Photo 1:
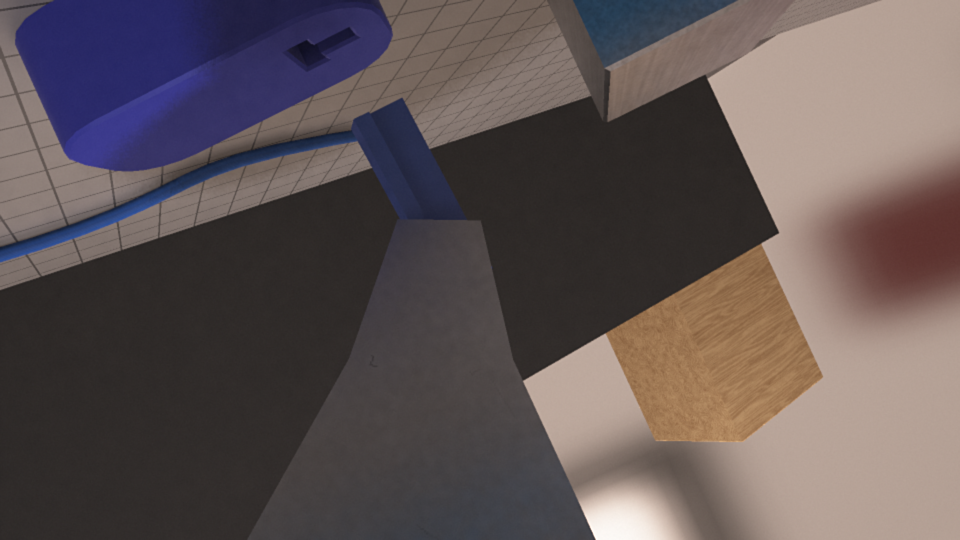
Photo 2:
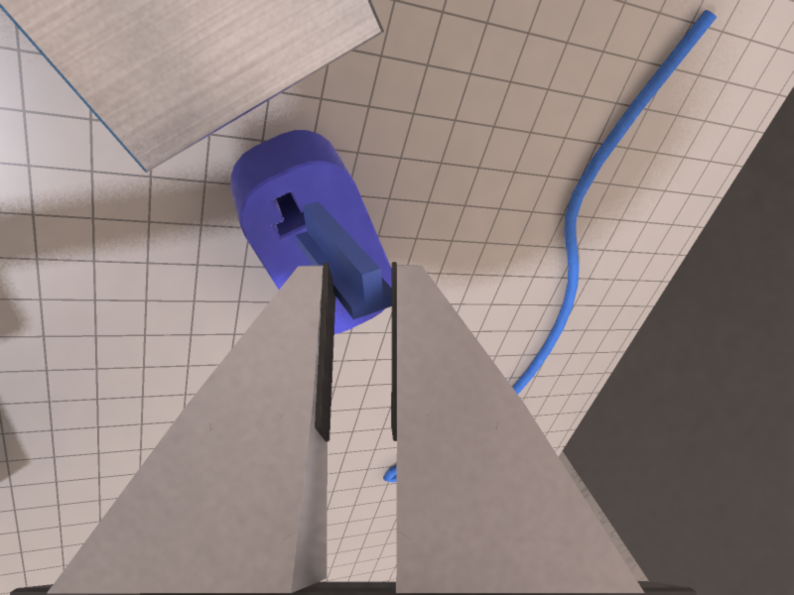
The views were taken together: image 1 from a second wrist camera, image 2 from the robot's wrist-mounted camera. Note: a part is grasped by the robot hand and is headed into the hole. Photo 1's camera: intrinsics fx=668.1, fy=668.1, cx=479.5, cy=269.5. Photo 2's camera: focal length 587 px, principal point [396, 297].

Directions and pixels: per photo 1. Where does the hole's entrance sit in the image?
[325, 47]
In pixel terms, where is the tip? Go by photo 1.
[376, 111]
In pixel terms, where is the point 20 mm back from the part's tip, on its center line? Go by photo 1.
[434, 219]
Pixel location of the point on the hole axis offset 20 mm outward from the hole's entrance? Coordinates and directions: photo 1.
[377, 161]
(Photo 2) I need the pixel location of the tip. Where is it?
[313, 222]
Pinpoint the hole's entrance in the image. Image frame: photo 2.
[290, 213]
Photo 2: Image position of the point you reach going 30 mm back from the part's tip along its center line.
[368, 286]
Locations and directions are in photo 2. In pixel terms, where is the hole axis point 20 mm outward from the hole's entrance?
[308, 259]
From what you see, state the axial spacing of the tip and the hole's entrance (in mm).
11.6 mm
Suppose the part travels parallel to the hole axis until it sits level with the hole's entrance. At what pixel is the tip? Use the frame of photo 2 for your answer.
[302, 197]
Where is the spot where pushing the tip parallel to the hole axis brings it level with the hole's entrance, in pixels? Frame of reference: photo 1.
[347, 48]
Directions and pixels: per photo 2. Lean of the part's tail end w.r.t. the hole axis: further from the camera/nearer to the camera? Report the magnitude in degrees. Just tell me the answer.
nearer, 3 degrees
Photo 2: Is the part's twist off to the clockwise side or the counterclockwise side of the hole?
clockwise
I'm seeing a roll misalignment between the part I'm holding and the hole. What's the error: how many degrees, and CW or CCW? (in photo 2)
16° CW
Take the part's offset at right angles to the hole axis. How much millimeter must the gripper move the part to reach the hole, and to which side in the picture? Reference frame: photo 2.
4.1 mm to the left
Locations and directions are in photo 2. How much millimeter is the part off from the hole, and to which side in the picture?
4.1 mm to the right
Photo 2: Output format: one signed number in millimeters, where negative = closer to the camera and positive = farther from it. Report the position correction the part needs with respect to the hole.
2.9
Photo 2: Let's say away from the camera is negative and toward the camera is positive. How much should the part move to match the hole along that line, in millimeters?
-2.9 mm
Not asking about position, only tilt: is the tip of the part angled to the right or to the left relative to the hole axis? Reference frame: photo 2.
left
